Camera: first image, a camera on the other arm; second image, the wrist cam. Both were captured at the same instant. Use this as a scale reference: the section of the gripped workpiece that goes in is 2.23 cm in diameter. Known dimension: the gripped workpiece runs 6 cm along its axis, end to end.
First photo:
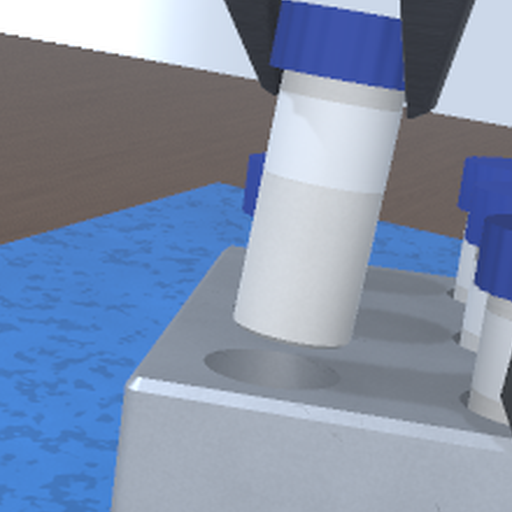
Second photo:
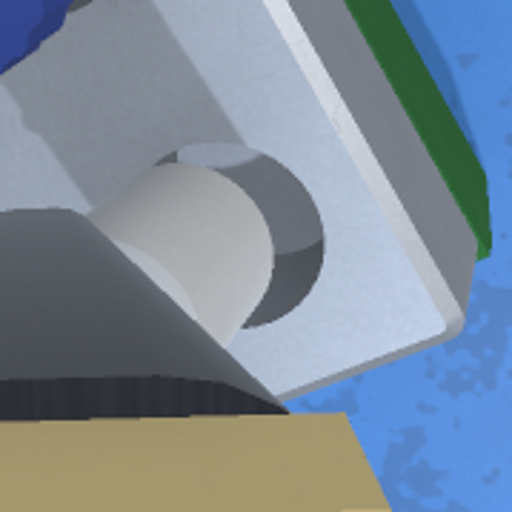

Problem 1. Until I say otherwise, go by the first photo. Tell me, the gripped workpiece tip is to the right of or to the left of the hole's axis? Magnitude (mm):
Right, 2.5 mm
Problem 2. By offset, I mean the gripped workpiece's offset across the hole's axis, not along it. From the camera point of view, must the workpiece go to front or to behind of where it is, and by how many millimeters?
To front, 1.8 mm
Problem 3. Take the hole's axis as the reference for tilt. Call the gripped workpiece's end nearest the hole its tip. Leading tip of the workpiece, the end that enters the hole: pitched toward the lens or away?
Toward the lens
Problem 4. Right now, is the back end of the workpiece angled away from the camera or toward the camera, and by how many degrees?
Away from the camera, 2 degrees
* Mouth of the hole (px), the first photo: (271, 368)
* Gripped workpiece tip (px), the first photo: (290, 333)
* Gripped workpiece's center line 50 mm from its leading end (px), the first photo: (347, 69)
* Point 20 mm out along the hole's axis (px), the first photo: (286, 265)
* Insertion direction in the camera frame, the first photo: [-0.10, 0.97, 0.24]
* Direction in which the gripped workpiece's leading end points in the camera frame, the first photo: [-0.17, 0.96, 0.22]
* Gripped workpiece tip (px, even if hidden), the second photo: (187, 246)
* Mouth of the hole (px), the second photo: (222, 237)
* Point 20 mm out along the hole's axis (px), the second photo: (183, 299)
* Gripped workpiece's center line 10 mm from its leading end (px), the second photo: (161, 273)
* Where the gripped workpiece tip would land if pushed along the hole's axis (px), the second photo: (200, 227)
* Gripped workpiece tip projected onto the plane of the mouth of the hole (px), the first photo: (285, 367)
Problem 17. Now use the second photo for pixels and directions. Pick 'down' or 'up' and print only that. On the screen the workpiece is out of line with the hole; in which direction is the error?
up
